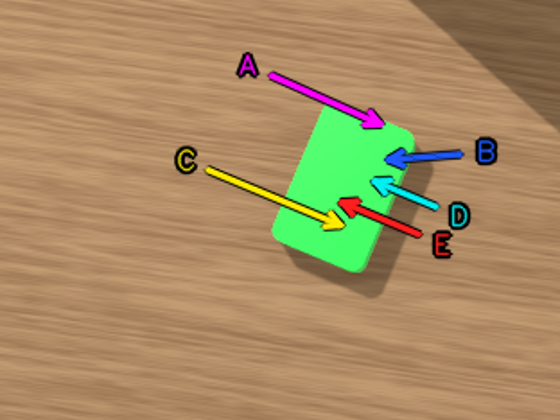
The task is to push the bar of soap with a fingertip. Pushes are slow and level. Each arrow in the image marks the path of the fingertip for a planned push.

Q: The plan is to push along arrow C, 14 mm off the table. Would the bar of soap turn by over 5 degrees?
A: Yes.

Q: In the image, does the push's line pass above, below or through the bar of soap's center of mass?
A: Below it

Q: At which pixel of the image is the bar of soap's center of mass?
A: [344, 188]

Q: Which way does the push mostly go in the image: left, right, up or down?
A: right

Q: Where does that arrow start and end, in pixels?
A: From [208, 170] to [340, 225]
